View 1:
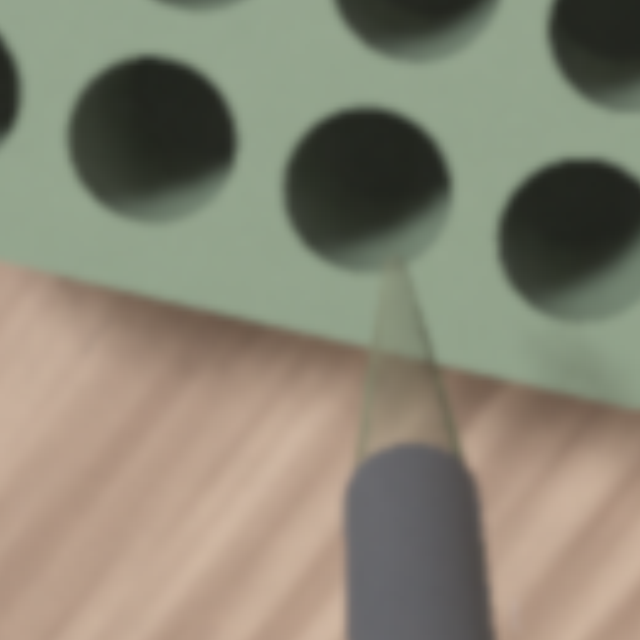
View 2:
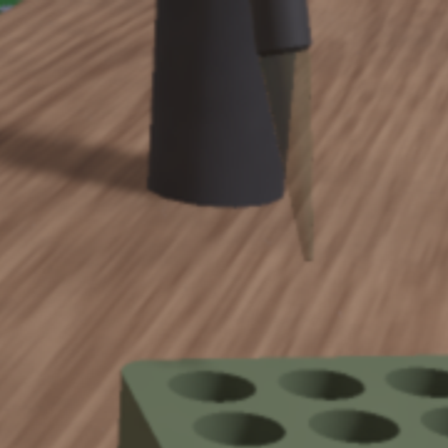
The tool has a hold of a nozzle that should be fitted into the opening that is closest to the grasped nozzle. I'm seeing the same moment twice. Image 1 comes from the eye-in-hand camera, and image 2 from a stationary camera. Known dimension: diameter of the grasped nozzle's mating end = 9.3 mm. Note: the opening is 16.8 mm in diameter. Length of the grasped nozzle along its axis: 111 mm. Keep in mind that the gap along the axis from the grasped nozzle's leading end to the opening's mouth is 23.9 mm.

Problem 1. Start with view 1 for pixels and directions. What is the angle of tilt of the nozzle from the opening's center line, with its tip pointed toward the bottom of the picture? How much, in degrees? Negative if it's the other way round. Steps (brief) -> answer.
Tip at (395, 263)
50 mm back along its center line: (418, 599)
If it were straight, that would be at (347, 428)
The difference has a component of 180.1 px toward the bottom of the picture
At about 13.96 px/mm, that's 180.1 / 13.96 = 12.9 mm
Its back end leans asin(12.9 / 50) = 15° that way, so its tip points toward the top of the picture
Final answer: -15

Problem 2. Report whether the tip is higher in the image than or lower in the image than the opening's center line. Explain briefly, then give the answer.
Tip at (395, 263), opening at (367, 190)
Gap along the axis ≈ 23.9 mm
Pushed straight in, it lands at (411, 209)
Its miss has a component of 18.7 px toward the bottom of the picture
Scale that way ≈ 10.04 px/mm
Offset = 18.7 / 10.04 = 1.9 mm
Final answer: lower

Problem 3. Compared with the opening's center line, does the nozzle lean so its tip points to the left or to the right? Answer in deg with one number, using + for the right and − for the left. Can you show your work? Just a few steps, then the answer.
Tip at (395, 263)
50 mm back along its center line: (418, 599)
If it were straight, that would be at (347, 428)
The difference has a component of 67.1 px to the right
At about 14.53 px/mm, that's 67.1 / 14.53 = 4.6 mm
Its back end leans asin(4.6 / 50) = 5° that way, so its tip points to the left
Final answer: -5
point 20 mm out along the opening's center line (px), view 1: (350, 233)
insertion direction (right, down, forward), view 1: [0.01, -0.16, 0.99]
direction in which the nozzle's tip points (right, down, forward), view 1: [-0.08, -0.41, 0.91]
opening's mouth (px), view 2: (321, 384)
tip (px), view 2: (308, 260)
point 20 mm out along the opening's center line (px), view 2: (331, 282)
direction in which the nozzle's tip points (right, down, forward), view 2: [0.14, 0.94, 0.30]
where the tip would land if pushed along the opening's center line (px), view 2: (297, 383)
